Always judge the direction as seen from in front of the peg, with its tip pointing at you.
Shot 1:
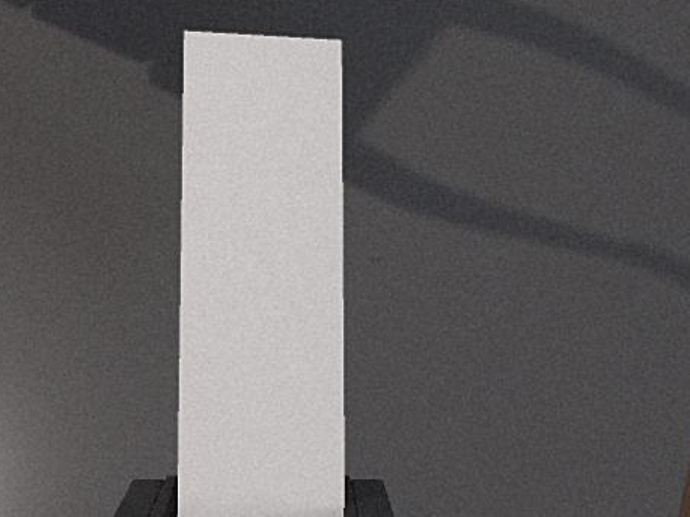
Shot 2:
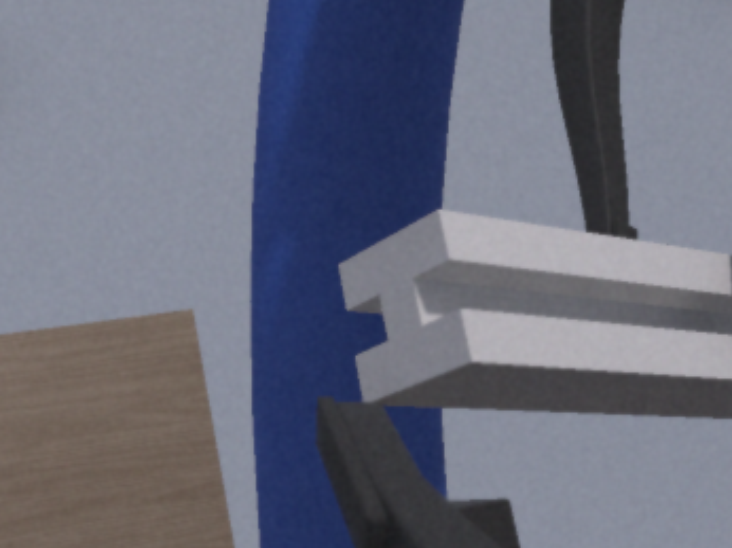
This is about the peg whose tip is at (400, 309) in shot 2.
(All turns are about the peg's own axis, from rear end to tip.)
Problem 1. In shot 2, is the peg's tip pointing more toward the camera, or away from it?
toward
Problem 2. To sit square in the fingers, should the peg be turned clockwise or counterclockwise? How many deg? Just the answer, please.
clockwise, 7°
